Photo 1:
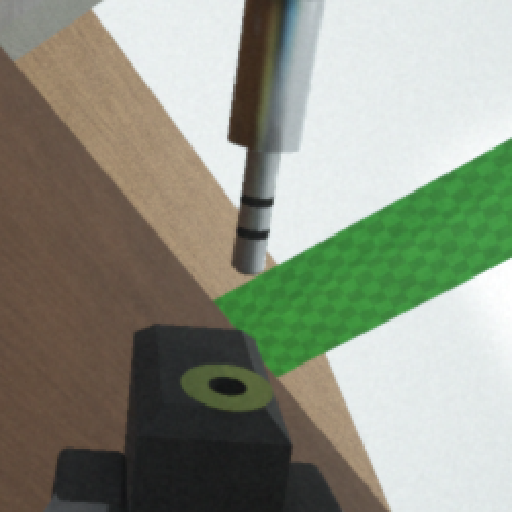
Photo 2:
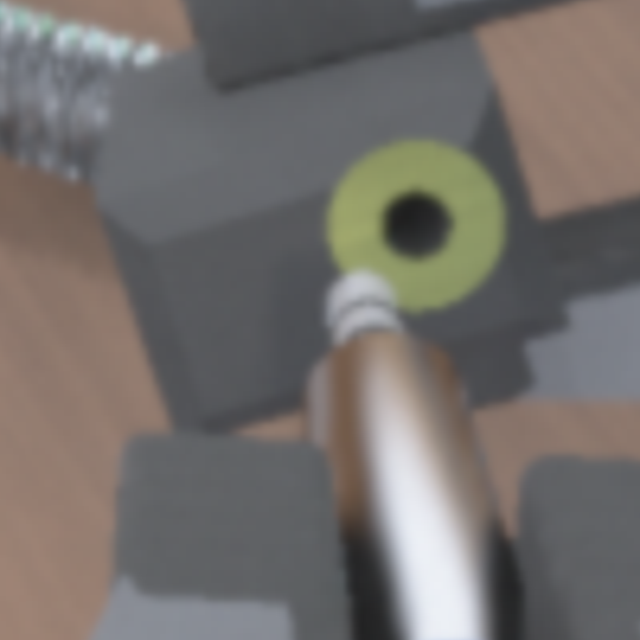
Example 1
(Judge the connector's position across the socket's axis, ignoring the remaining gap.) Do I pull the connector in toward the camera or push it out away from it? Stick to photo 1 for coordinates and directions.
Pull it in toward the camera, 3.8 mm.
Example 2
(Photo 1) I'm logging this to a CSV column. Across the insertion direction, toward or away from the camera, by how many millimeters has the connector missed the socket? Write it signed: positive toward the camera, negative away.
-3.8
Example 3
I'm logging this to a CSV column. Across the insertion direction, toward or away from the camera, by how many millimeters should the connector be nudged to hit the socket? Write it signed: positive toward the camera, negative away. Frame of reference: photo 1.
3.8
